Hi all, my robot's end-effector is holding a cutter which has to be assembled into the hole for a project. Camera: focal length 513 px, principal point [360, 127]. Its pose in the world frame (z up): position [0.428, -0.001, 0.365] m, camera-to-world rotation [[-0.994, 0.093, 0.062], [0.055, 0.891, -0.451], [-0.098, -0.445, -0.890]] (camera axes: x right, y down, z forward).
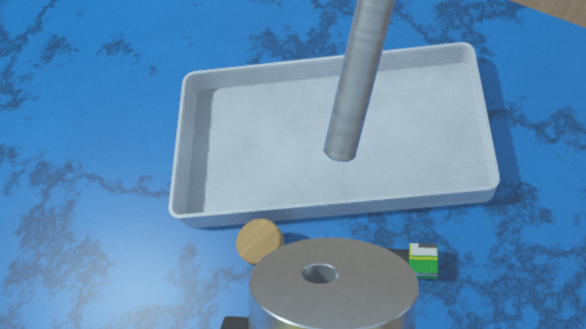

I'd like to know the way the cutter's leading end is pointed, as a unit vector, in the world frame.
[0.33, 0.64, -0.69]
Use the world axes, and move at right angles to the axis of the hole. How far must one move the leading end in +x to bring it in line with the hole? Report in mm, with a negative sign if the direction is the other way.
3
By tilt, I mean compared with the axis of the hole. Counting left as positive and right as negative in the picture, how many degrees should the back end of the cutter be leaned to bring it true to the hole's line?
10°
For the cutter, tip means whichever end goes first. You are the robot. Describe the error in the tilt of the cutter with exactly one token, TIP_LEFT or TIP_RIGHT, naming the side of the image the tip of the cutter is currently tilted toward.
TIP_LEFT
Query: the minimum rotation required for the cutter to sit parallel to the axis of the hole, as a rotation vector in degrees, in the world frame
[6, 6, 8]
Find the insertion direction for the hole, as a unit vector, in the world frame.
[0.17, 0.74, -0.65]
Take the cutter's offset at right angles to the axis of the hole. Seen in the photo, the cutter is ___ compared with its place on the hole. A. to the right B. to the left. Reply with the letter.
A
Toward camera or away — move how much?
5 mm away from the camera.
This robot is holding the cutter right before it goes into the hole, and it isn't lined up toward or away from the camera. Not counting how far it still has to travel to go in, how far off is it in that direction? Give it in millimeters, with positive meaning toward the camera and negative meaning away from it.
+5 mm
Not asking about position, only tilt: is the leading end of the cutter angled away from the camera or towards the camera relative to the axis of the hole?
away
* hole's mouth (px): [319, 273]
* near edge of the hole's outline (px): [319, 282]
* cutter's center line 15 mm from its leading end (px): [358, 73]
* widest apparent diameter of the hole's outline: 35 px
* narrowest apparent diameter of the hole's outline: 19 px
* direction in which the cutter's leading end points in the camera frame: [-0.23, 0.91, 0.35]
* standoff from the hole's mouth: 25 mm
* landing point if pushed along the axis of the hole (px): [331, 286]
